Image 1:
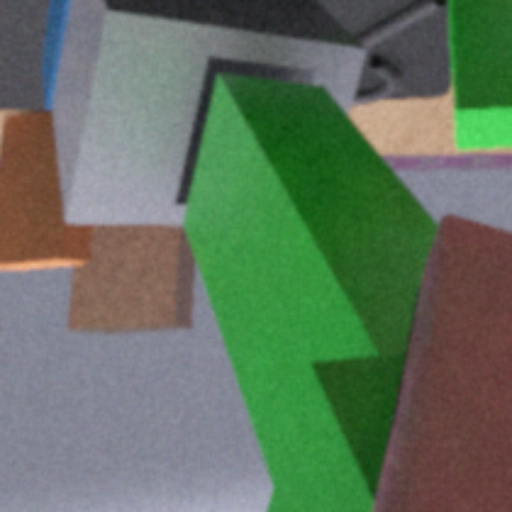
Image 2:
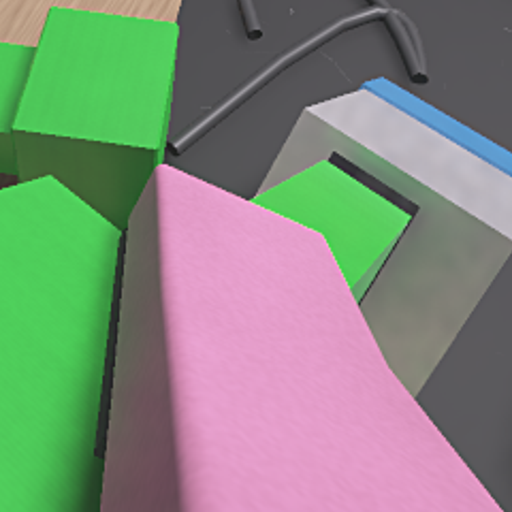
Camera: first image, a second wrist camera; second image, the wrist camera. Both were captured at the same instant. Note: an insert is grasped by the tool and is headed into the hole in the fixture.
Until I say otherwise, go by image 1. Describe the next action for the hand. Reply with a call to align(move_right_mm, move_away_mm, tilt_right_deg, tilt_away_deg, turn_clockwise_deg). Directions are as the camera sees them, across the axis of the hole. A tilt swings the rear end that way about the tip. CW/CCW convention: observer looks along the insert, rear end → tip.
align(0.2, 0.2, 0, 0, 0)
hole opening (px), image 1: (245, 136)
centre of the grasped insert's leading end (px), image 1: (254, 153)
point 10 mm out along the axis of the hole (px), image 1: (256, 156)
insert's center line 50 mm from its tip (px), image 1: (326, 285)
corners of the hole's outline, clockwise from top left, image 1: (208, 56), (314, 69), (278, 207), (174, 204)
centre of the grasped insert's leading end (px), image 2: (330, 249)
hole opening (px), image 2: (339, 238)
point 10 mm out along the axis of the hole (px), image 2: (328, 249)
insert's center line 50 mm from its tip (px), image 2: (252, 320)
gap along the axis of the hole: 9.1 mm
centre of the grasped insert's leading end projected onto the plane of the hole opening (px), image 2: (340, 239)
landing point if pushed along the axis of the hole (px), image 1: (244, 135)

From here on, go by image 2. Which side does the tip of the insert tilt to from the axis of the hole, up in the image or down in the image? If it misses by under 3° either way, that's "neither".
neither
